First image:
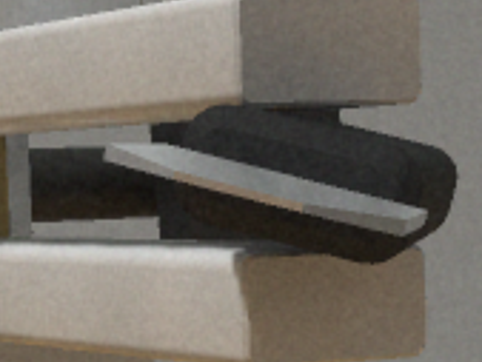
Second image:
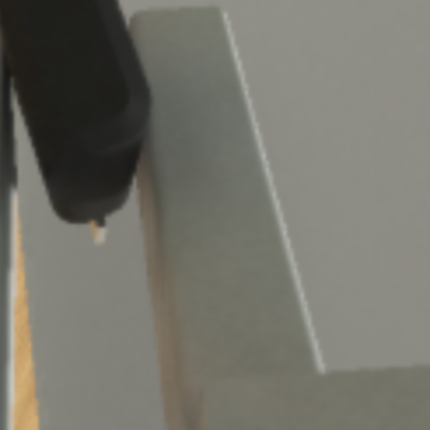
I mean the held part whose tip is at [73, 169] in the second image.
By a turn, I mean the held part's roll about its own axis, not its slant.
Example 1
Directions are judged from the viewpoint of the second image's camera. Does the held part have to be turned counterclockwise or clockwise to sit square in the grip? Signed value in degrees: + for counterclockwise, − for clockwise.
-16

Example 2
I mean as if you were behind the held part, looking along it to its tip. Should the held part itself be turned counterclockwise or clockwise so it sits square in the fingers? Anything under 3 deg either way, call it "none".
clockwise

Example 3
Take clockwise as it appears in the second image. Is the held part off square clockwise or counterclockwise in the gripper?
counterclockwise

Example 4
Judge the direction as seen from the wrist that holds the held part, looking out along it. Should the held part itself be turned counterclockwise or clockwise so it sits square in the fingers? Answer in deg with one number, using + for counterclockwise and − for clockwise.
-16
